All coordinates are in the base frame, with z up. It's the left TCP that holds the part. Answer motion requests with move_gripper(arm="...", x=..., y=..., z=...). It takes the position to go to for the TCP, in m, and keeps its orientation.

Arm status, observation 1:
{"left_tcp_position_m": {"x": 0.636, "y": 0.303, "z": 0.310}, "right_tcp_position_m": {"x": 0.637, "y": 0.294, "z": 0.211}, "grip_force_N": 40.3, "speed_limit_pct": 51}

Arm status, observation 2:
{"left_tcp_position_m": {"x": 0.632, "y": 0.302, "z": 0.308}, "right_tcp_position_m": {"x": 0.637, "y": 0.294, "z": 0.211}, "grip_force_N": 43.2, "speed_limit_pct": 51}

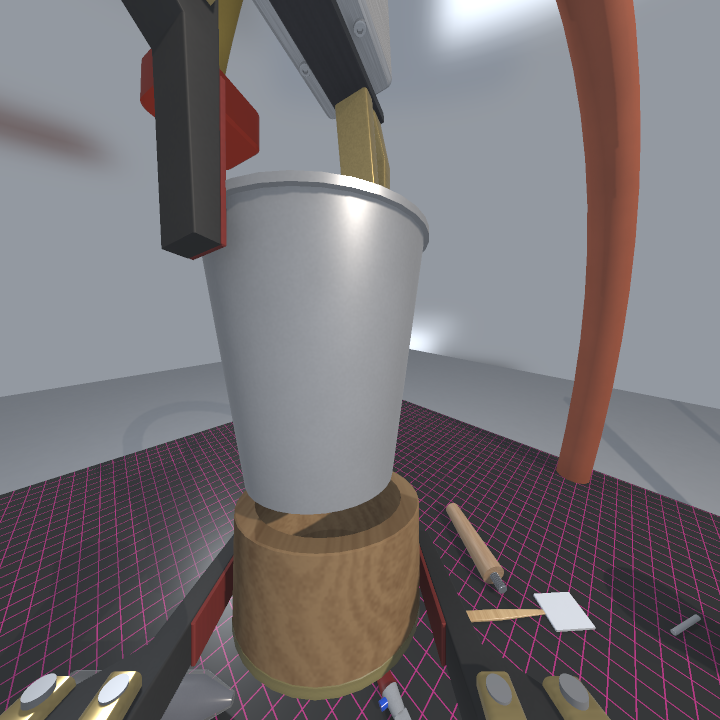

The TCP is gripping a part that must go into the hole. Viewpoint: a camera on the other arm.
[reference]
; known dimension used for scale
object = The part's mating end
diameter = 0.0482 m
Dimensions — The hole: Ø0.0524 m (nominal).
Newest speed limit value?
51%

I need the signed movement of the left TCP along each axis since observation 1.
{"x": -0.004, "y": -0.001, "z": -0.002}
